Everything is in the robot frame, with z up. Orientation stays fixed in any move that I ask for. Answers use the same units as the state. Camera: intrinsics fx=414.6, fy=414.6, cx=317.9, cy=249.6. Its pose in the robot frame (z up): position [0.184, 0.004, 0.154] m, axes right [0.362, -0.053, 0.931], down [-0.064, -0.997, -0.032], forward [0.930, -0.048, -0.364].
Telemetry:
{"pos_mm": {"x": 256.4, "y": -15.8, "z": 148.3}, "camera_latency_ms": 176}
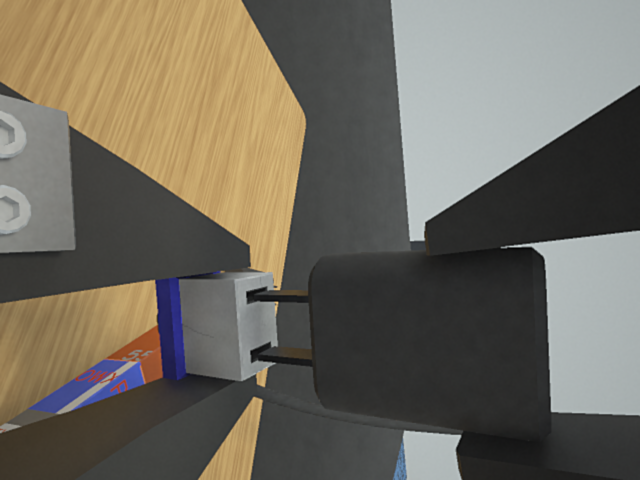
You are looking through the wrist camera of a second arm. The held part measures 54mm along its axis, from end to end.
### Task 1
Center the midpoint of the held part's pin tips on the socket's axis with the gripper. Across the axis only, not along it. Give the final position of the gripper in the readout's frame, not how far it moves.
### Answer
{"x": 257.0, "y": -15.8, "z": 148.4}
